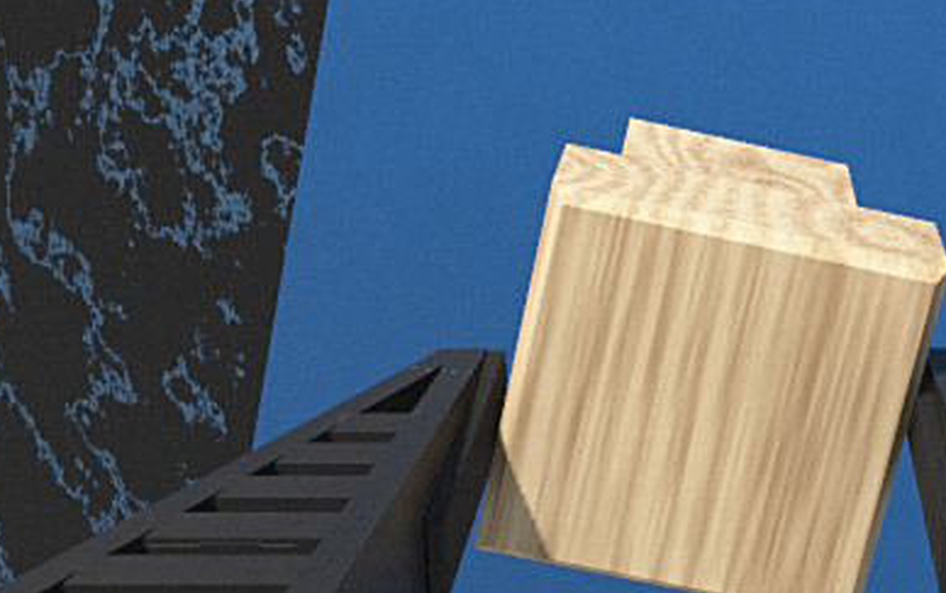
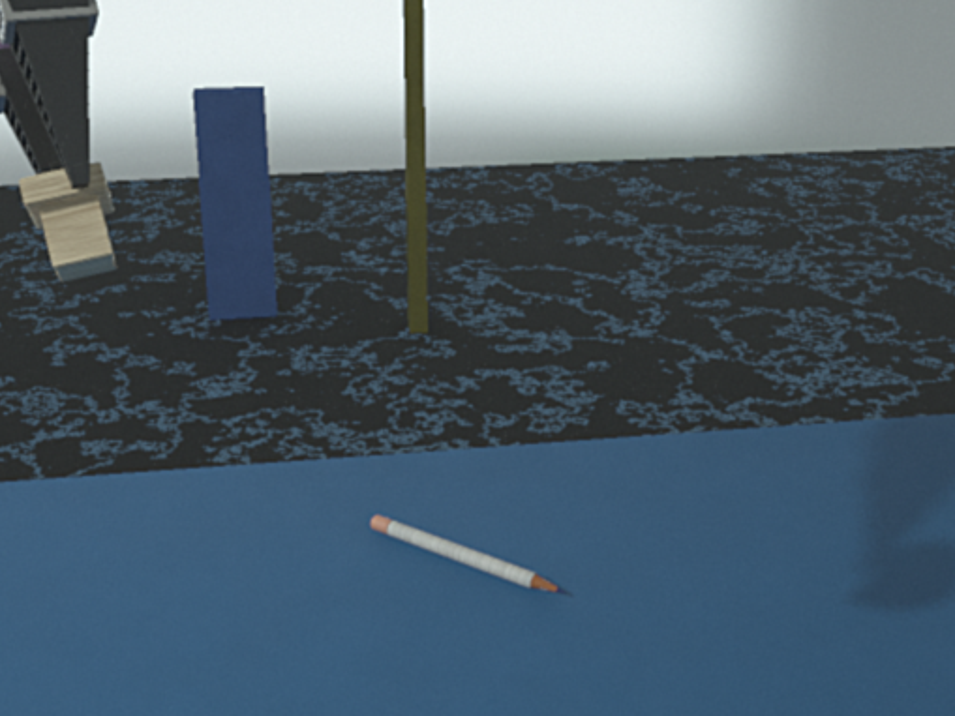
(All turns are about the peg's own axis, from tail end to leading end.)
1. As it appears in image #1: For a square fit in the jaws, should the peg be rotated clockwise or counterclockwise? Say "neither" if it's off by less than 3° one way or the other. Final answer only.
counterclockwise

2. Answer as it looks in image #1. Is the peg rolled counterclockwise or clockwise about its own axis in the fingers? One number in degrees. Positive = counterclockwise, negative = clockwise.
-13
